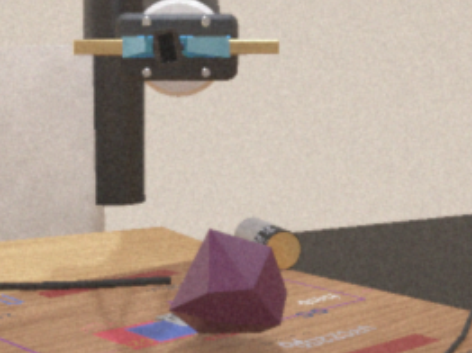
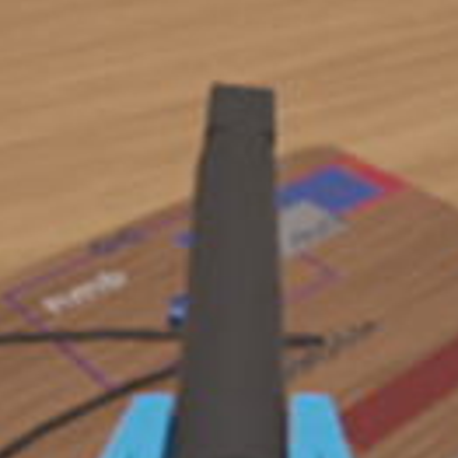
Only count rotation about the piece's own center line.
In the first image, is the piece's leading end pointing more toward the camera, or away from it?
toward

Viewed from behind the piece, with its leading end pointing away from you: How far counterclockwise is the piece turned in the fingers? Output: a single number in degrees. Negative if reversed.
-9
